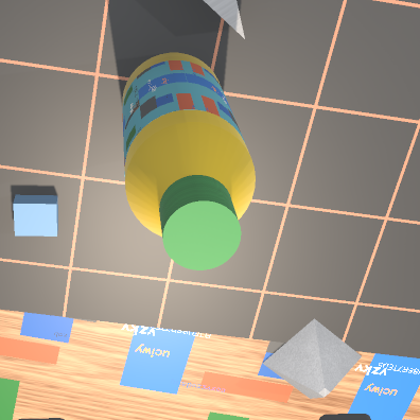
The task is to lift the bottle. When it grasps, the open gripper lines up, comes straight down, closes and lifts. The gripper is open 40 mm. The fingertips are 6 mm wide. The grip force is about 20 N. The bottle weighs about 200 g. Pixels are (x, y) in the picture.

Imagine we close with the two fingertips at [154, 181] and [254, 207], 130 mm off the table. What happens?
It's held firmly, and lifts cleanly.
